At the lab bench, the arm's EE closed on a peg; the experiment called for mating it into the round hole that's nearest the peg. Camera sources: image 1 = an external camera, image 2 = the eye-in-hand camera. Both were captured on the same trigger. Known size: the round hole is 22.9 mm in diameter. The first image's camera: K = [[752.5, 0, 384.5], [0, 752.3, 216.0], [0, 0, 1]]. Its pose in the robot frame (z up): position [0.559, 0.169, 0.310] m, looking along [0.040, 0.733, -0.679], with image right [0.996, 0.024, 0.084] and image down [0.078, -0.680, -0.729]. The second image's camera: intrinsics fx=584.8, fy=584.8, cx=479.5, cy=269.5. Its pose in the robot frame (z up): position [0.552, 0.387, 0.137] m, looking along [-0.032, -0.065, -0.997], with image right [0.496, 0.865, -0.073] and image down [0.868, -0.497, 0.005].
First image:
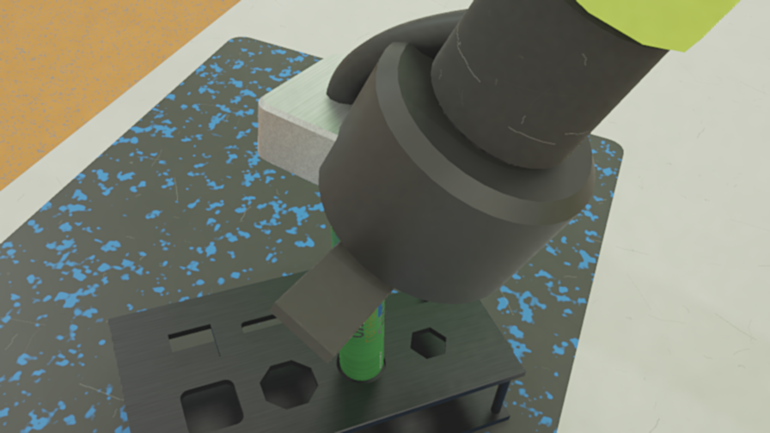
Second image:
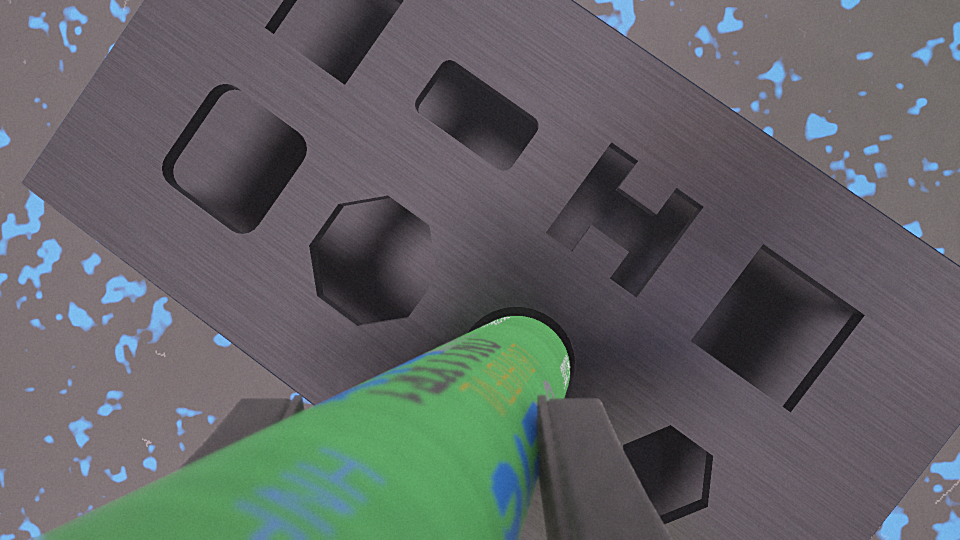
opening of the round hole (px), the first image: (361, 362)
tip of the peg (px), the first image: (361, 360)
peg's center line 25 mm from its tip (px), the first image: (361, 331)
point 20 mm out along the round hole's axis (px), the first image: (364, 335)
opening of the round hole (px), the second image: (516, 366)
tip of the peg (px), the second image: (517, 368)
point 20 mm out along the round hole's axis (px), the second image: (515, 388)
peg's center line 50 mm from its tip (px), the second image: (446, 448)
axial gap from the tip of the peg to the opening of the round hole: 2 mm
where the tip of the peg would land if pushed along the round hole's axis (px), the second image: (517, 367)
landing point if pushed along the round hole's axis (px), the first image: (361, 362)
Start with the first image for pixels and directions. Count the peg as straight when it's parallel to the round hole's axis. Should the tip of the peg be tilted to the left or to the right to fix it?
The tip should be tilted to the left.
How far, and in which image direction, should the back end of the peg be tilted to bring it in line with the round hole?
4° to the right
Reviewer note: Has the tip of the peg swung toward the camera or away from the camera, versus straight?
The tip has swung 7° away from the camera.
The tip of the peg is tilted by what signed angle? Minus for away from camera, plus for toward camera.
-7°
